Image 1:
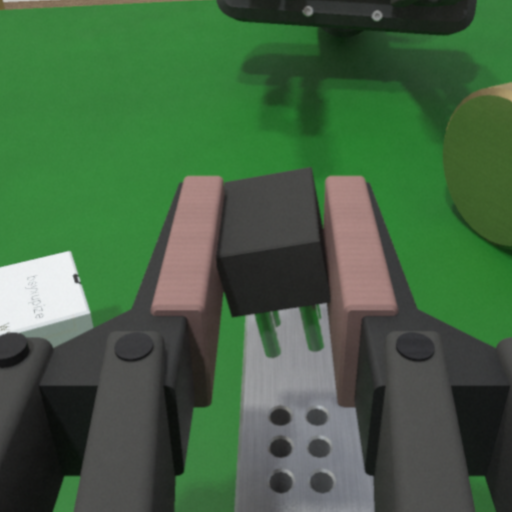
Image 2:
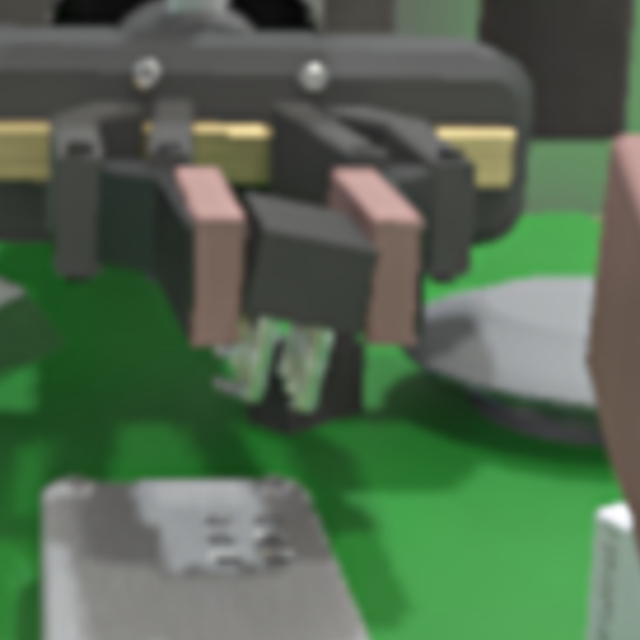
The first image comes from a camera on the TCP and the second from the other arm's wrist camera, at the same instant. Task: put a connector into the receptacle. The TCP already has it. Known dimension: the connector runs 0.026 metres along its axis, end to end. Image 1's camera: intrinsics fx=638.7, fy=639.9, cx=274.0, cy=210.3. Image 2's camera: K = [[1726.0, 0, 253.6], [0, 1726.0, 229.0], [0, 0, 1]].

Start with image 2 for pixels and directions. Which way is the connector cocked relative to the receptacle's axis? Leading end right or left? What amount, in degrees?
Left, 11 degrees

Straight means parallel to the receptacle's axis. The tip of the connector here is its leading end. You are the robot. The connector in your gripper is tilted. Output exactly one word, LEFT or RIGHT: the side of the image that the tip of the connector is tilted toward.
LEFT

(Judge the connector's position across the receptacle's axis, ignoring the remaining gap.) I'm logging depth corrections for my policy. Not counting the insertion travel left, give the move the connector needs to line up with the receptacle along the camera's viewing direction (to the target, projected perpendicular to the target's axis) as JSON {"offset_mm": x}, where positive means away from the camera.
{"offset_mm": 7}

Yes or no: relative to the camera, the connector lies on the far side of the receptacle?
No

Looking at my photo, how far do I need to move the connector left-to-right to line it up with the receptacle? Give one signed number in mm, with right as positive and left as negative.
-3 mm

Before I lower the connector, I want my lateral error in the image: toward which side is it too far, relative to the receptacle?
The right.

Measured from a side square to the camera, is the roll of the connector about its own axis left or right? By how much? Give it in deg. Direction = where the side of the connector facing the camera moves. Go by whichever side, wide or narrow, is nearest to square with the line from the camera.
Right, 11 degrees

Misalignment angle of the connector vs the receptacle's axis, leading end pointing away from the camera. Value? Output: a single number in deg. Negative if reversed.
-1
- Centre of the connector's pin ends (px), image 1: (293, 319)
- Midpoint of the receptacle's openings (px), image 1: (300, 446)
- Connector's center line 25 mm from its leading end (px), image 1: (267, 212)
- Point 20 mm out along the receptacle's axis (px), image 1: (302, 377)
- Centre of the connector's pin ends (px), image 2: (269, 384)
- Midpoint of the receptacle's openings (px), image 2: (247, 537)
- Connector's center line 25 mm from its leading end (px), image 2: (308, 226)
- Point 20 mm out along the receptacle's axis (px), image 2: (251, 416)
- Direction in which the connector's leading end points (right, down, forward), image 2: [-0.23, 0.96, 0.19]
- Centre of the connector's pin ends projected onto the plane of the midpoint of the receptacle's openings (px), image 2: (263, 556)
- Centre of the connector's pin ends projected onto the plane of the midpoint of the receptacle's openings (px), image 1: (291, 416)
